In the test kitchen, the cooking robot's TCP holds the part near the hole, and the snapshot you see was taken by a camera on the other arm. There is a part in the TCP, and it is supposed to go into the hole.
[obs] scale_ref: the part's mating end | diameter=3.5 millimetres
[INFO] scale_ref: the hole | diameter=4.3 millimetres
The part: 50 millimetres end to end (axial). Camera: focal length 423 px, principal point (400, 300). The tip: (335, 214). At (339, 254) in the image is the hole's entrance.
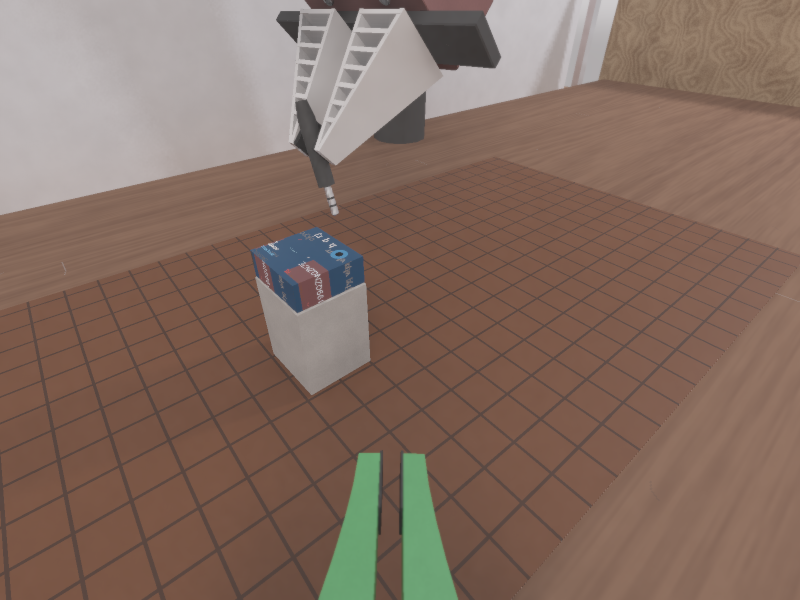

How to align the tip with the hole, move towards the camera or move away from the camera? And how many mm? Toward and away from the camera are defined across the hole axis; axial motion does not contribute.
1 mm away
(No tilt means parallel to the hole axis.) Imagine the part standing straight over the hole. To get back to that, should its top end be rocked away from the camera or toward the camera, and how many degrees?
Toward the camera, 13 degrees.
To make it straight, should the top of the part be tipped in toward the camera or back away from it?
It should be tipped 13 degrees in toward the camera.
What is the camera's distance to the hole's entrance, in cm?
21.8 cm
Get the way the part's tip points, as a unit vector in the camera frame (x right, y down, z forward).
[0.23, 0.88, 0.42]
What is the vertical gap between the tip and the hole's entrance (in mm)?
22
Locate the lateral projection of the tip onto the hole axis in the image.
(335, 213)
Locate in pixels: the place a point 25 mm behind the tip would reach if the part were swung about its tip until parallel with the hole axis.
(330, 162)
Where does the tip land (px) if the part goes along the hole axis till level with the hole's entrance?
(339, 255)
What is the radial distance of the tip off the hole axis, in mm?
1
